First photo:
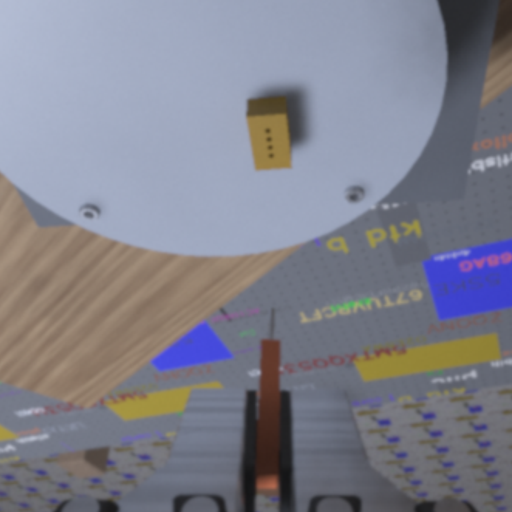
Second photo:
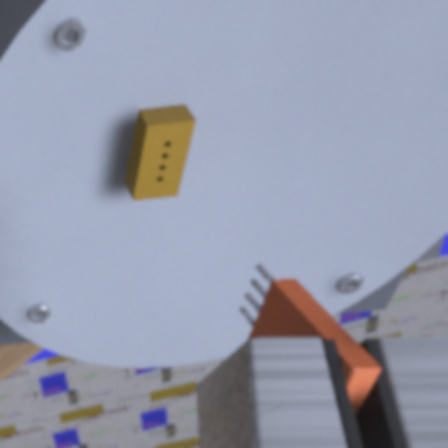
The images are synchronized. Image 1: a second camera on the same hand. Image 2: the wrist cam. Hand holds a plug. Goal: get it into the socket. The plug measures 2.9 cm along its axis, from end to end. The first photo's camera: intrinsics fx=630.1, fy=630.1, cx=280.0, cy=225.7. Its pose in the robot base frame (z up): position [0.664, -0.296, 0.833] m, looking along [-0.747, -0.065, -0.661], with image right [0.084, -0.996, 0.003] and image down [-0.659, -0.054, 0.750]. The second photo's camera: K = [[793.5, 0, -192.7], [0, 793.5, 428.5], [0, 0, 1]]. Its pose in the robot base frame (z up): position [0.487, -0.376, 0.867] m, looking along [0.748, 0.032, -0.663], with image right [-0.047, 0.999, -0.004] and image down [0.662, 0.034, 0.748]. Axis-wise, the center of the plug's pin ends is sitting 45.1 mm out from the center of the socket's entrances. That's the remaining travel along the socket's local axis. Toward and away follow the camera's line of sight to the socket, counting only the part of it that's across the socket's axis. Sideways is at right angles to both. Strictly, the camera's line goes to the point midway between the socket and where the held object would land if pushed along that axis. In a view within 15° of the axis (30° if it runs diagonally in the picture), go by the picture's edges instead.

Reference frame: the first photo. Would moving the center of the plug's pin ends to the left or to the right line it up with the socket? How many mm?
left, 1 mm
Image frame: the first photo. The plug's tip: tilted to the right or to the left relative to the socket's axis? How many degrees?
right, 1 degree
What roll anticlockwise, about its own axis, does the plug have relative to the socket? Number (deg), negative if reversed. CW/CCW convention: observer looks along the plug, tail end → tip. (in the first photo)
-6
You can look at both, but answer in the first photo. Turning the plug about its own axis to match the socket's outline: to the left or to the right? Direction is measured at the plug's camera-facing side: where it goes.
left
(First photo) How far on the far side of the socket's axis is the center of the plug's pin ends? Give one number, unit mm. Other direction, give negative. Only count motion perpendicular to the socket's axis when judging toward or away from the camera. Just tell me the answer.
+4
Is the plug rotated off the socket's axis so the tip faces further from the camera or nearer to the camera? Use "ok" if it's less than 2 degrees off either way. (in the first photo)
nearer
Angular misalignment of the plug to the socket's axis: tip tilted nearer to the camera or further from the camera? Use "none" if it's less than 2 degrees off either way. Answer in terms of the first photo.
nearer
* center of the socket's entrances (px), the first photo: (269, 143)
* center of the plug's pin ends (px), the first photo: (271, 317)
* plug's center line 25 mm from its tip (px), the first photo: (267, 453)
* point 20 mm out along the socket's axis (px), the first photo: (269, 206)
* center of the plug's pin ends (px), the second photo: (250, 288)
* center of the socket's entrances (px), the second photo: (163, 162)
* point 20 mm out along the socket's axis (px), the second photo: (195, 219)
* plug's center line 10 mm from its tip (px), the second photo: (279, 322)
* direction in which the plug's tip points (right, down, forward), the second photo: [-0.01, -0.65, 0.76]
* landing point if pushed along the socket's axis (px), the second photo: (166, 142)
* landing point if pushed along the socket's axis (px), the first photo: (273, 157)
